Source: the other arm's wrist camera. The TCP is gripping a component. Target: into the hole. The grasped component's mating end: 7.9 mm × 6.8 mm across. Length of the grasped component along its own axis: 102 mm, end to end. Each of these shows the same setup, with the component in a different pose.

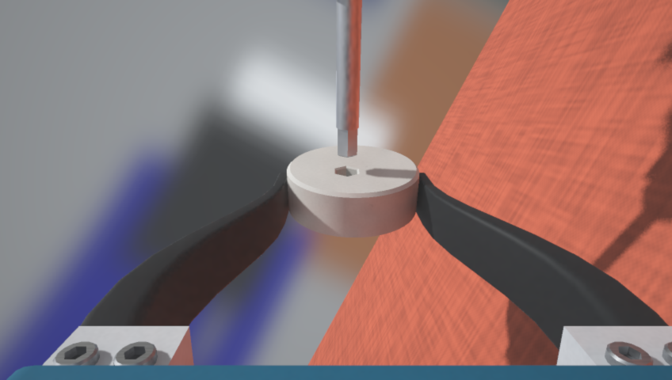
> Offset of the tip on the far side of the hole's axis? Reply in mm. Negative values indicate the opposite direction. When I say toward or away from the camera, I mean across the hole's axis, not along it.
0.0
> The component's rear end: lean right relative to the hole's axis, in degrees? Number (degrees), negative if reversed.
0
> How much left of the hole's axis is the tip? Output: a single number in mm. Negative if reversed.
0.0
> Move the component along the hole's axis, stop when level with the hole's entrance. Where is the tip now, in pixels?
(346, 171)
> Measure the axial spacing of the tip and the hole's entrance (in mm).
6.5

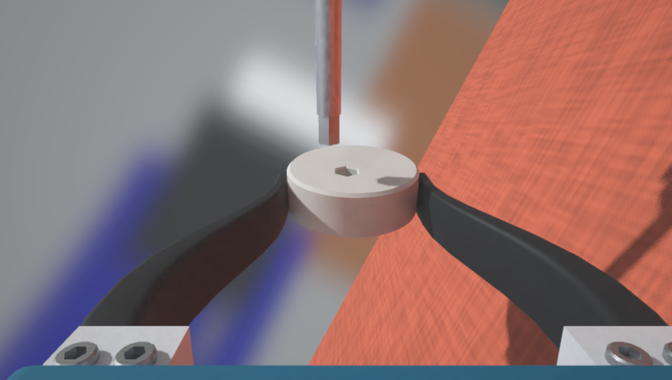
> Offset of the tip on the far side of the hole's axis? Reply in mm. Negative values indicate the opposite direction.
-6.2
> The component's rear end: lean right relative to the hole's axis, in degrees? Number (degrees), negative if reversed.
0
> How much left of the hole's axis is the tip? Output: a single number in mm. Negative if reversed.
6.3
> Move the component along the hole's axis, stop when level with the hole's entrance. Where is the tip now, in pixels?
(329, 177)
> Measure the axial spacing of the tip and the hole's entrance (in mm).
12.8

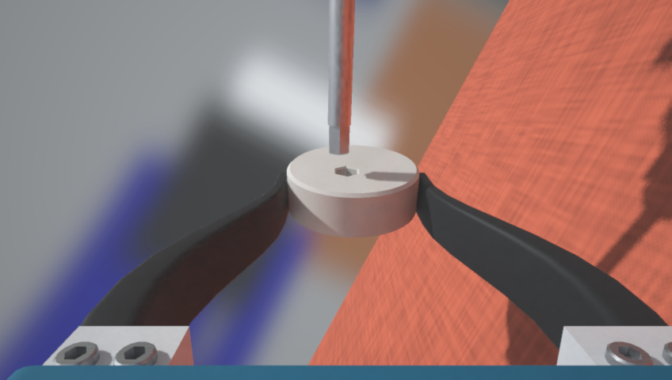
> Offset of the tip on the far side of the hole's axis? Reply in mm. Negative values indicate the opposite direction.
-2.9
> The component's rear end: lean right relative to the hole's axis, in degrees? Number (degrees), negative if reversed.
1
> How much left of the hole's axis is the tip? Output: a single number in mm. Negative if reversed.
3.0
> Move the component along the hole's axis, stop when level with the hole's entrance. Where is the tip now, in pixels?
(338, 174)
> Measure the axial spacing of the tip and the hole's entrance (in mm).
8.2

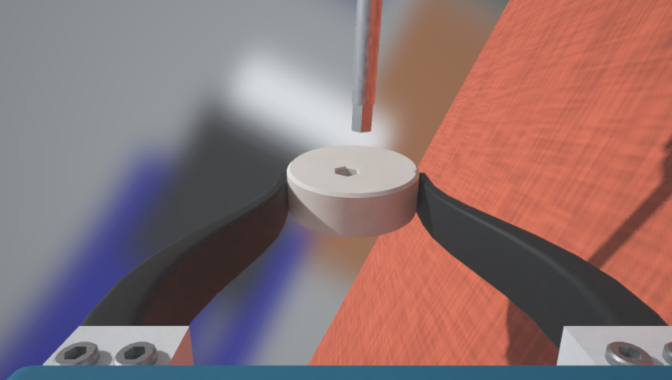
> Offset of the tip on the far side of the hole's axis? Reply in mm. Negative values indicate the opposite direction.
2.4
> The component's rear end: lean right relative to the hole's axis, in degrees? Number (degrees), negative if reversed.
2
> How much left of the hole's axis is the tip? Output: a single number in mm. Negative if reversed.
-4.8
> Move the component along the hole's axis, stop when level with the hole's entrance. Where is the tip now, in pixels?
(360, 168)
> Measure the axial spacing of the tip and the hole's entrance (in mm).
14.7

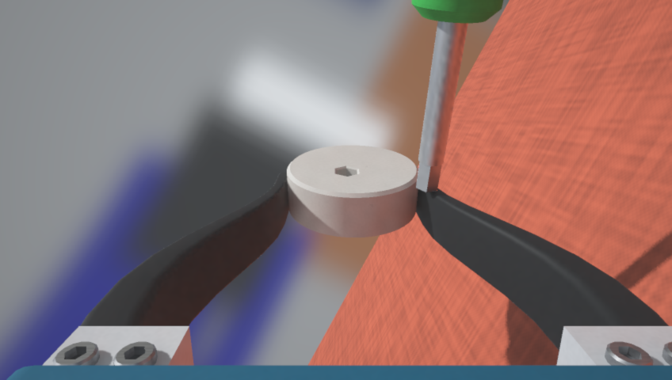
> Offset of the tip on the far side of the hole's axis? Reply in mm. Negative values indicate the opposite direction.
-11.6
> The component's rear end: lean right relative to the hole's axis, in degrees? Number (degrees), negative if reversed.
2
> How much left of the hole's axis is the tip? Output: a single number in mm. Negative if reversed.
-27.5
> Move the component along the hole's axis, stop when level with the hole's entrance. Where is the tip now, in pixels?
(426, 188)
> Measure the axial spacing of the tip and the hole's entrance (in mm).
0.5

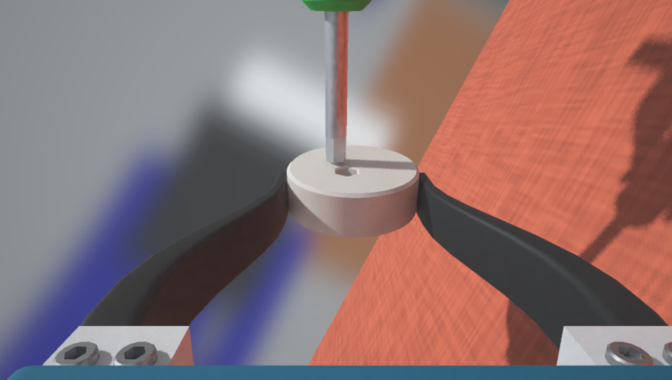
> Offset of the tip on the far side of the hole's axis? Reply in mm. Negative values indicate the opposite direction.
8.4
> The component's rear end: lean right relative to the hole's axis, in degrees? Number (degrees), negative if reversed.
0
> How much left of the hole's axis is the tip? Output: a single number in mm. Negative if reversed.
4.1
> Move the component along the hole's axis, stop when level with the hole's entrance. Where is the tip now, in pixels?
(335, 162)
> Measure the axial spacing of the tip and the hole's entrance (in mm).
0.8
